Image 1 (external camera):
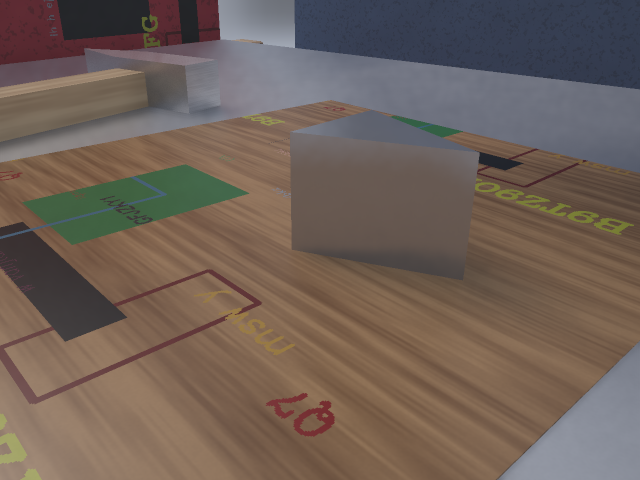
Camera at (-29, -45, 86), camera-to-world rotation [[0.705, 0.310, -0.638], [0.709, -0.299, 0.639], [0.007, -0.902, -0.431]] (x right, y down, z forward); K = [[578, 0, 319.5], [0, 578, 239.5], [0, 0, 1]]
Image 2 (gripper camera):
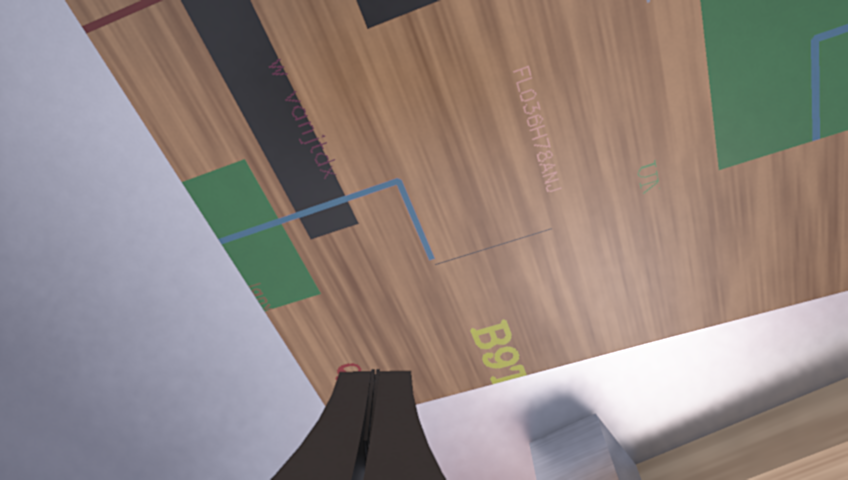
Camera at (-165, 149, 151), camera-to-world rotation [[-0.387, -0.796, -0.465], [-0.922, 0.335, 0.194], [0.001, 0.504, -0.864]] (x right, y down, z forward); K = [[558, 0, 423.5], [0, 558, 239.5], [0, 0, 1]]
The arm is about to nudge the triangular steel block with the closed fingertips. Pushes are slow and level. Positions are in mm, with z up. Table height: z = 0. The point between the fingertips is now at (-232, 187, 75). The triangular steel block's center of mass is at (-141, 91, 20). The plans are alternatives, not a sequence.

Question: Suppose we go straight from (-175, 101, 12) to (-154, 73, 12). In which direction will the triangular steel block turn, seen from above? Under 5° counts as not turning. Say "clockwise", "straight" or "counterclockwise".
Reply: counterclockwise

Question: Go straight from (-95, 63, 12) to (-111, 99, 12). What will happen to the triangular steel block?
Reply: It slides, and turns counterclockwise by about 30° (seen from above).
